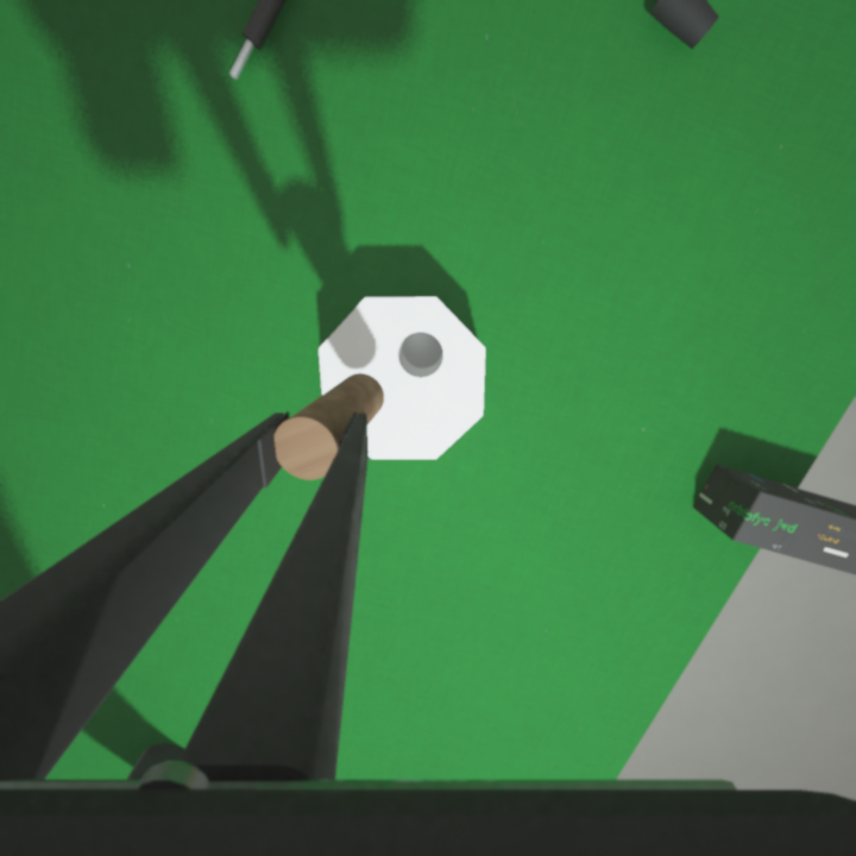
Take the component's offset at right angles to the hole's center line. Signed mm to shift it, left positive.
-26 mm
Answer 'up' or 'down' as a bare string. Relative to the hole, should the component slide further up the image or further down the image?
up
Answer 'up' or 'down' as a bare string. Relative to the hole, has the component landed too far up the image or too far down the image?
down
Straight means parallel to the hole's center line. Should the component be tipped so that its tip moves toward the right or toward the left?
Its tip should move toward the left.
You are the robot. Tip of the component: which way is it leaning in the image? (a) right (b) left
a
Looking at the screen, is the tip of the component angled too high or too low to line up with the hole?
Too high
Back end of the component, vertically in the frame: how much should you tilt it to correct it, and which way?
3°, up
